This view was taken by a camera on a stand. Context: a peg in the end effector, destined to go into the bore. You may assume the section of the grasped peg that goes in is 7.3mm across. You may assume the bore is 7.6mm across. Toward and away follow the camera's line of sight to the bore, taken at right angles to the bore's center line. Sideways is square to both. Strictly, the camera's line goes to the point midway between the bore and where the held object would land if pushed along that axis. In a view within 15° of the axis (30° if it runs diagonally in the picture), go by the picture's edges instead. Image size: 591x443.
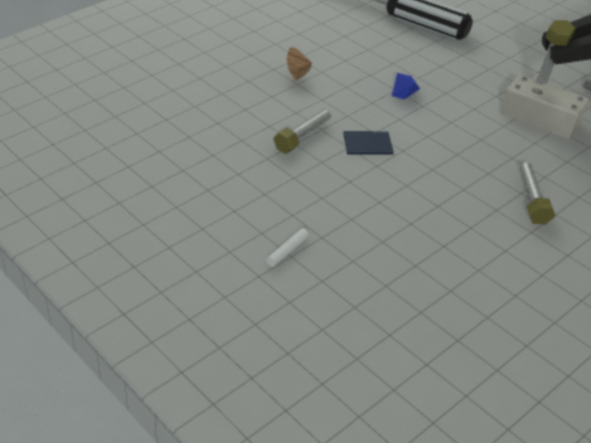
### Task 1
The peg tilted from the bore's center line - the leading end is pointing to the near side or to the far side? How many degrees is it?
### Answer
Far side, 11.3°
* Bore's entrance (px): [538, 90]
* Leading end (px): [541, 81]
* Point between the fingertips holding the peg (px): [547, 48]
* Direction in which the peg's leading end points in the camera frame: [0.05, 0.57, 0.82]
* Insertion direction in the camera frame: [-0.01, 0.71, 0.70]
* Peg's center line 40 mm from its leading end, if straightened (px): [559, 30]
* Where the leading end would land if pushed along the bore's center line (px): [538, 91]
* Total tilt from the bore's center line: 11.3°
